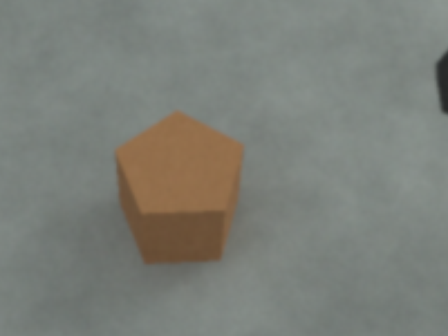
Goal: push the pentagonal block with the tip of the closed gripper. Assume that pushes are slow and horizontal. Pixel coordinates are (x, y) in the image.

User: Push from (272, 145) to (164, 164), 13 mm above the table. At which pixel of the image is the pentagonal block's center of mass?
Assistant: (180, 192)

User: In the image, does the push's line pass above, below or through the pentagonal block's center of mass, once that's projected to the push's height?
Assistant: Above it

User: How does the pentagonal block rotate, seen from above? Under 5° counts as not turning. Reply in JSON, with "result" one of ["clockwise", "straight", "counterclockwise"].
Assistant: {"result": "counterclockwise"}
